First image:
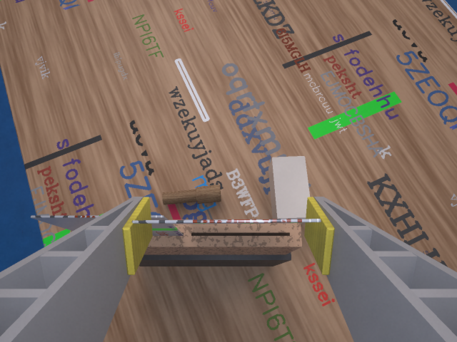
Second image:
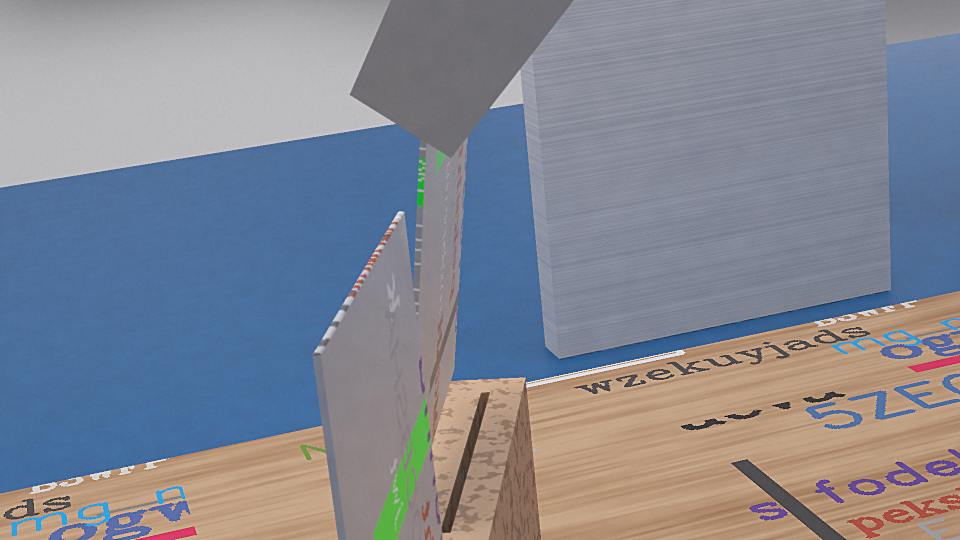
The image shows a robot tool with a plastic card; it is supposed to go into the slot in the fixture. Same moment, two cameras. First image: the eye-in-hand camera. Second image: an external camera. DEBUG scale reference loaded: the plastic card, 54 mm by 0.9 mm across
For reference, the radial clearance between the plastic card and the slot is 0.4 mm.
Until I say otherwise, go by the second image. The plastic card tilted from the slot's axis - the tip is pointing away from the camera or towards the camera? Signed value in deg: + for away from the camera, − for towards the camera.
6

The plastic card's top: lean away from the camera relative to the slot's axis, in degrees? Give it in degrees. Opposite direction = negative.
-6

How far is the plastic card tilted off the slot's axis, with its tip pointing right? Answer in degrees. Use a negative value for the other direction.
-9

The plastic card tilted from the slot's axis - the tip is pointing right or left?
left

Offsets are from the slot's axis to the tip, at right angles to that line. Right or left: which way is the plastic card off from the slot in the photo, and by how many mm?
Left, 6 mm

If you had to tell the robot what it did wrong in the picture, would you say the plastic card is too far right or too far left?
I'd say it's too far left.

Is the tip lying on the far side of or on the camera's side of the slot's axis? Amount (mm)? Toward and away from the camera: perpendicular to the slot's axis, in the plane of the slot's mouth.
0 mm

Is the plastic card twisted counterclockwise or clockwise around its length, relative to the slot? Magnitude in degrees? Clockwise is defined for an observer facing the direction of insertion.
0 degrees
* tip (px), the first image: (239, 222)
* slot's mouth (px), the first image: (240, 234)
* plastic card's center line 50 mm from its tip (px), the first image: (232, 222)
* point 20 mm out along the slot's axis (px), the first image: (241, 228)
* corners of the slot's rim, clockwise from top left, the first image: (192, 232), (288, 232), (288, 235), (192, 235)
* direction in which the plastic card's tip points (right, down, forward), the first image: [0.09, 0.17, 0.98]
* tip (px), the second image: (430, 441)
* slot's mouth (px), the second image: (467, 455)
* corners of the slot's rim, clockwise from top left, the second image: (480, 393), (489, 393), (451, 530), (440, 531)
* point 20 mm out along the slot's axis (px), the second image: (455, 343)
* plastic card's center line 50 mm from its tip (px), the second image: (445, 156)
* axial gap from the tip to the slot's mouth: 3 mm
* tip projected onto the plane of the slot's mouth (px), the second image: (432, 458)
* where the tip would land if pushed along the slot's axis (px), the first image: (239, 223)

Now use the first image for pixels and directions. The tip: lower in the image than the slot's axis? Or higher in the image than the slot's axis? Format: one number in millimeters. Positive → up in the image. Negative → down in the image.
6

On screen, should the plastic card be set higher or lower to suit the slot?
lower
